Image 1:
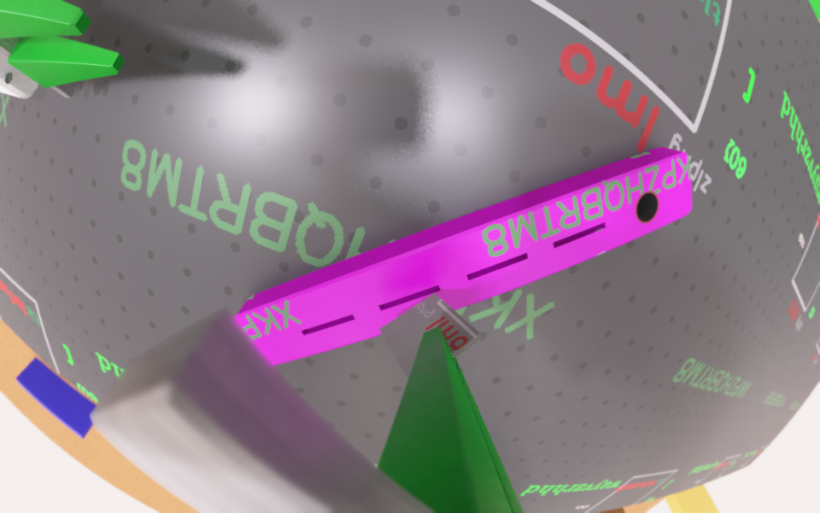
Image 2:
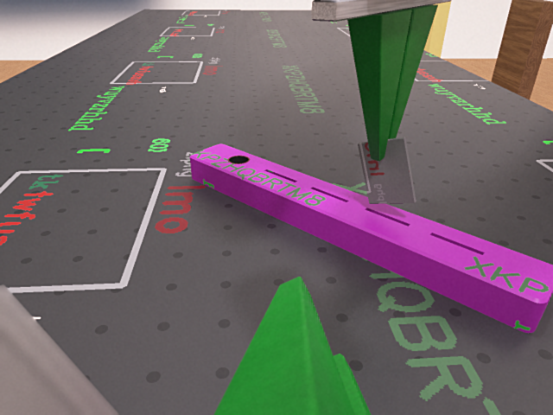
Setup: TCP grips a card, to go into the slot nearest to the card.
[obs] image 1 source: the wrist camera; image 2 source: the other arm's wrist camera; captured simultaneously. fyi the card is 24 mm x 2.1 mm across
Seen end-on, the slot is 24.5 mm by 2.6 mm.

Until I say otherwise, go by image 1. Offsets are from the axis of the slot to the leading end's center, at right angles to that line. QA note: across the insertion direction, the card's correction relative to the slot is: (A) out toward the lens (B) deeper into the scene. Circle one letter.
A
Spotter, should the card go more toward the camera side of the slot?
Yes
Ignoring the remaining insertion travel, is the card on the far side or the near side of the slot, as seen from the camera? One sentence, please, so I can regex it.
It is on the far side.
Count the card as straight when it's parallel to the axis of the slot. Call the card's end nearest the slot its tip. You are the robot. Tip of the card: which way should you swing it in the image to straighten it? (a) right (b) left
a
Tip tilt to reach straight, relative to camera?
6° toward the camera.
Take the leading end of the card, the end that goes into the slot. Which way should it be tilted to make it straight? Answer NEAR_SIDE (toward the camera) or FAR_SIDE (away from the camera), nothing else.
NEAR_SIDE
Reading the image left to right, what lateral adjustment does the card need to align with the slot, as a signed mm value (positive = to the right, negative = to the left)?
+1 mm
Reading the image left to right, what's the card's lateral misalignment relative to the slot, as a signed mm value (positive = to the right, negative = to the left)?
-1 mm
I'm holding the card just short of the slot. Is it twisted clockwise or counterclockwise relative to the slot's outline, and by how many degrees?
Counterclockwise, 5 degrees.
